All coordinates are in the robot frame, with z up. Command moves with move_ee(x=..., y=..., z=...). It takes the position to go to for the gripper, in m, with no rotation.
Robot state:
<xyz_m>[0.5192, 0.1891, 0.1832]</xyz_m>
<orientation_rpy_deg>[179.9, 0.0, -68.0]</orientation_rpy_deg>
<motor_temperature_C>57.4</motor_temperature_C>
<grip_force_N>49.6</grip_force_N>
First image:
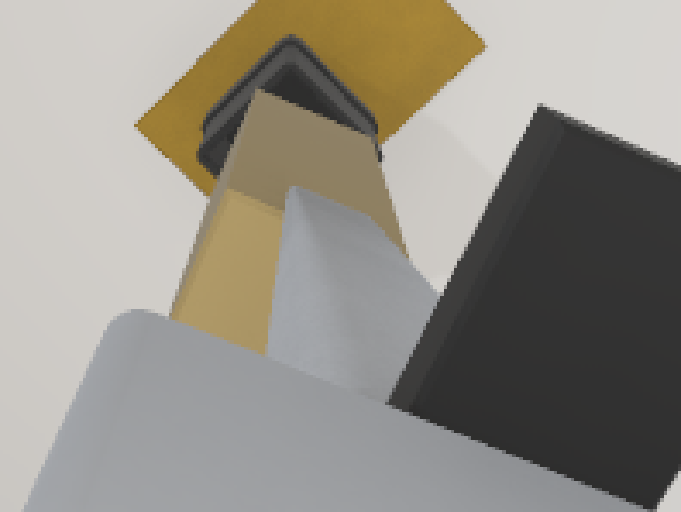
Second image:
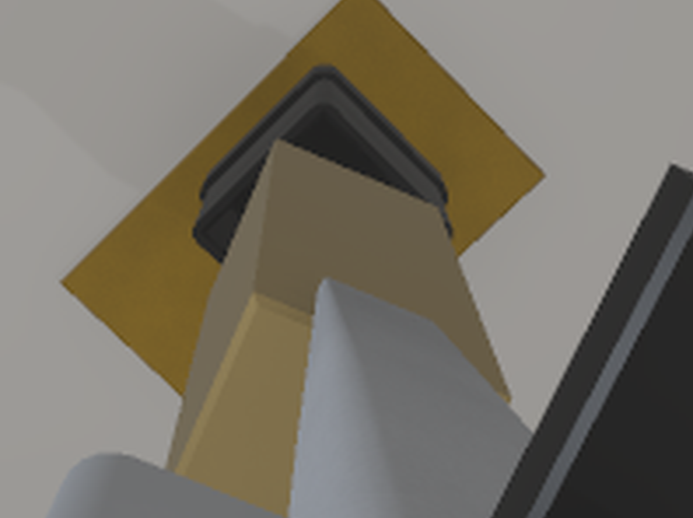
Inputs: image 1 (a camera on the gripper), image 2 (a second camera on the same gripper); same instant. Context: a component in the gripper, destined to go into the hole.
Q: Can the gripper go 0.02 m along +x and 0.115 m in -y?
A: move_ee(x=0.5392, y=0.0741, z=0.1832)
